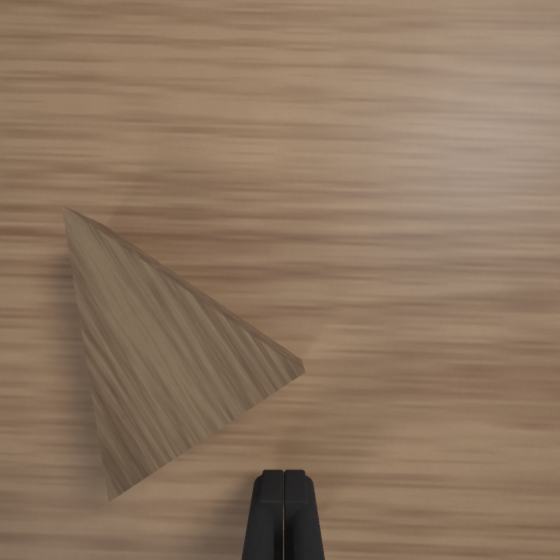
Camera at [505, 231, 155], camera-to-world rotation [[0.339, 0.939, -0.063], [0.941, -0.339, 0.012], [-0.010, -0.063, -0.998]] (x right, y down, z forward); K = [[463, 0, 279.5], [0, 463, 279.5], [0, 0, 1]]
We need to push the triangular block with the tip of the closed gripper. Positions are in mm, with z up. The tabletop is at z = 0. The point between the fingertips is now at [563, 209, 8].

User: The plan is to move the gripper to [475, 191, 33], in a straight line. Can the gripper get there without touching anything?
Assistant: No.
